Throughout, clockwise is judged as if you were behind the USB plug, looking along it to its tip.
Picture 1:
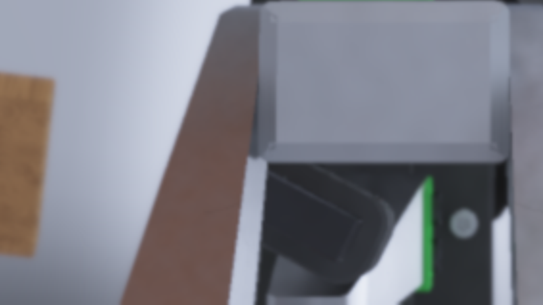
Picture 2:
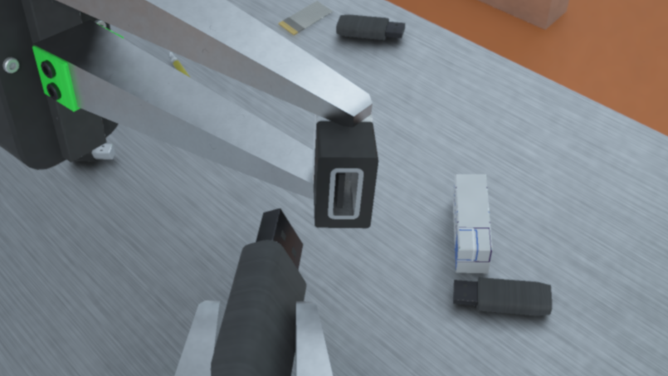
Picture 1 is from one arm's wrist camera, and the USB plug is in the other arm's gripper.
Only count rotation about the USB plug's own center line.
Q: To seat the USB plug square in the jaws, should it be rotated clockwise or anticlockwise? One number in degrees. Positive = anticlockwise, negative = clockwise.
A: -26.7

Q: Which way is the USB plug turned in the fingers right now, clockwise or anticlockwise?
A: Anticlockwise
